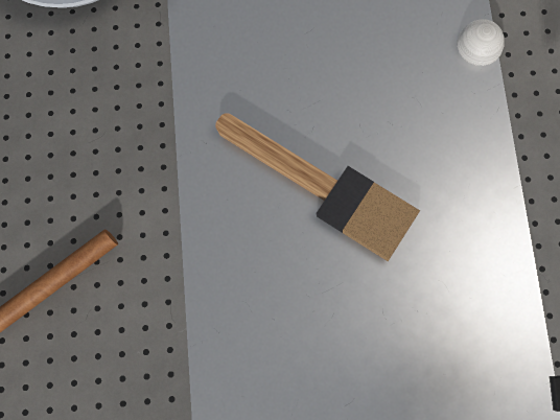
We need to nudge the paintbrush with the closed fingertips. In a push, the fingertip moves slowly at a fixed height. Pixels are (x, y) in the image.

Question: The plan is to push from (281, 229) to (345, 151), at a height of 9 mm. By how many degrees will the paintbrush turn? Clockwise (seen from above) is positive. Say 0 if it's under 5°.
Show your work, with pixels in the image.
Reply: In the image, it goes mostly up.
The center of mass is at (330, 190).
The push's line passes left of the center of mass.
Pushing up, left of the center of mass, turns it clockwise.
Answer: 36
